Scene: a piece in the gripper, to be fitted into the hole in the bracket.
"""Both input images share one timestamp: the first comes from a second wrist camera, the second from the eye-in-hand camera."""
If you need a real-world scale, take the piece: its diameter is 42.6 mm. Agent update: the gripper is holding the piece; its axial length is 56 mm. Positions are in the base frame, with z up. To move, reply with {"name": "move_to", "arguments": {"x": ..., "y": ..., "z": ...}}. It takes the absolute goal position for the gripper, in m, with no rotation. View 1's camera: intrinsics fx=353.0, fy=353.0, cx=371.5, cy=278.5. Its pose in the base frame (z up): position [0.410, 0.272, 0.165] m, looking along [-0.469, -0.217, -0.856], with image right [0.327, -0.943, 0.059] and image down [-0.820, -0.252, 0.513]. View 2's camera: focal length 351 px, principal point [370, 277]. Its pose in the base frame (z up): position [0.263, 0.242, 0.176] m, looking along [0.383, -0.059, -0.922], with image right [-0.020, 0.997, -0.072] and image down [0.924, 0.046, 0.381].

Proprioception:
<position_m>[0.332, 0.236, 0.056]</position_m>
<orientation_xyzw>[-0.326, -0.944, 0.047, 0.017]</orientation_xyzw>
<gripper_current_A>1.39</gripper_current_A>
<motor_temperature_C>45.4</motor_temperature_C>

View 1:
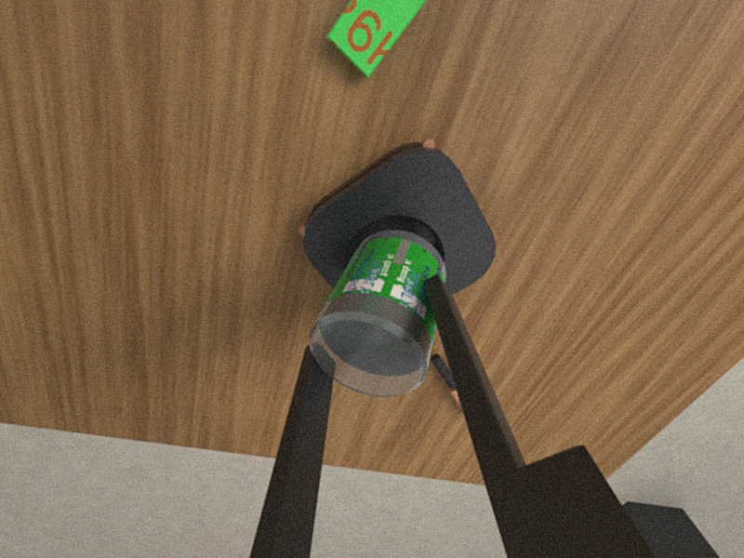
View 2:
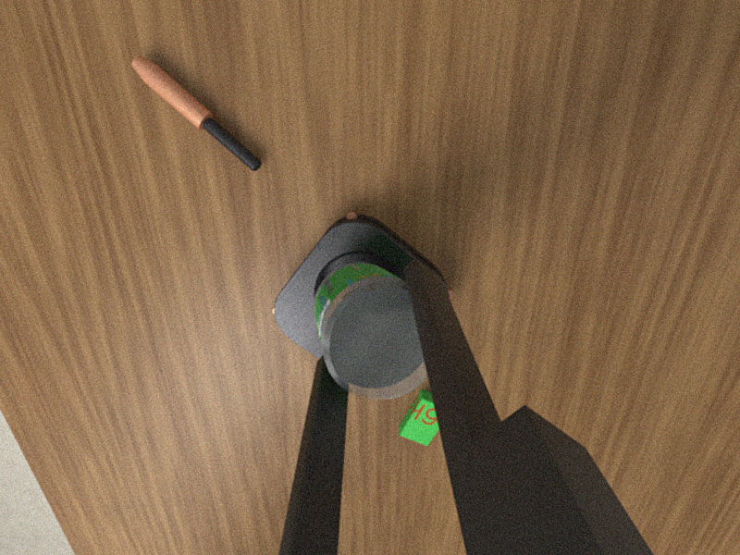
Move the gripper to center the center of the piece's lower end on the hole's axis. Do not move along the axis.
{"name": "move_to", "arguments": {"x": 0.331, "y": 0.237, "z": 0.056}}

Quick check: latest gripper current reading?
1.39 A

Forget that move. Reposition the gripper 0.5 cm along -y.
{"name": "move_to", "arguments": {"x": 0.332, "y": 0.231, "z": 0.056}}
